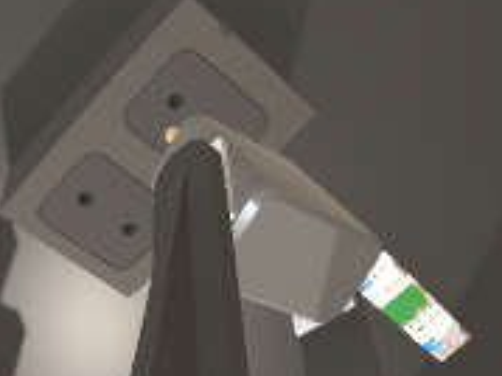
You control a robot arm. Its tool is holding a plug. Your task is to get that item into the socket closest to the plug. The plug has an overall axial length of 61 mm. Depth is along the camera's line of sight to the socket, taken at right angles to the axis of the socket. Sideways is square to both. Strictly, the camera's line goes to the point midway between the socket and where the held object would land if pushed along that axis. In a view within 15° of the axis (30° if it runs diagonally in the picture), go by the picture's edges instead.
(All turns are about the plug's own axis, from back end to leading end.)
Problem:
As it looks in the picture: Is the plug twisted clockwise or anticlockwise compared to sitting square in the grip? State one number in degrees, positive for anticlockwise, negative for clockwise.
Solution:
10

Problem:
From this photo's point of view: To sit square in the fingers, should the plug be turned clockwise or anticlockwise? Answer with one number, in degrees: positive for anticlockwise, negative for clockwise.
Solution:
-10

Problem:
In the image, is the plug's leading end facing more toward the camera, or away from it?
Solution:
Away

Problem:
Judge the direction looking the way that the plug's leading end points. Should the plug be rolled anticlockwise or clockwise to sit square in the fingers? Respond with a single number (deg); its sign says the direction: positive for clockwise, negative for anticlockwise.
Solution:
10

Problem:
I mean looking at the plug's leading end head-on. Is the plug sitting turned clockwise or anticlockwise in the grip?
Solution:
Clockwise
